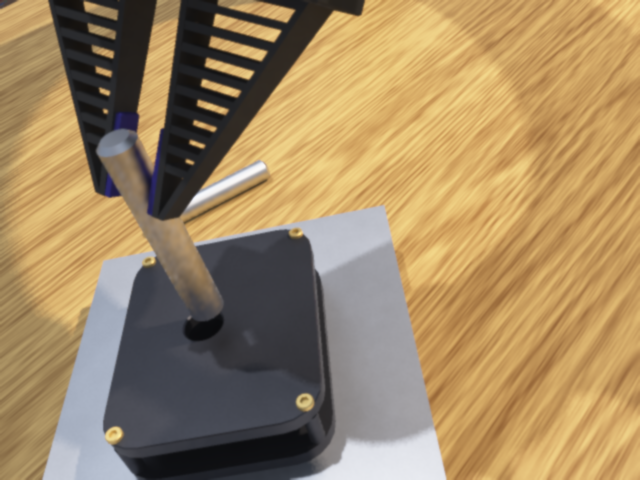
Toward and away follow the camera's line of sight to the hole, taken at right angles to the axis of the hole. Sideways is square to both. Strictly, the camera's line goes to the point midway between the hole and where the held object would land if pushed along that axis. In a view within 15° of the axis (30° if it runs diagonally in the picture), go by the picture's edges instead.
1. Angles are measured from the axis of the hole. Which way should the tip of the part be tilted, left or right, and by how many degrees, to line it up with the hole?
Left, 3 degrees
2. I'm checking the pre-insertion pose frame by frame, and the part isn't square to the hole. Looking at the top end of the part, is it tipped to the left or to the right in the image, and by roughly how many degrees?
To the left, about 3°
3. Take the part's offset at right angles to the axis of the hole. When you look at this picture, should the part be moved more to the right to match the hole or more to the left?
left
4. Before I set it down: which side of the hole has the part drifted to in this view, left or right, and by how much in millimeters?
Right, 3.6 millimeters
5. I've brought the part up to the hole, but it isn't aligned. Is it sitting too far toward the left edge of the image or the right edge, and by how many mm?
The right edge, 3.6 mm
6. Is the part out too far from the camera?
No
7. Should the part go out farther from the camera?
Yes
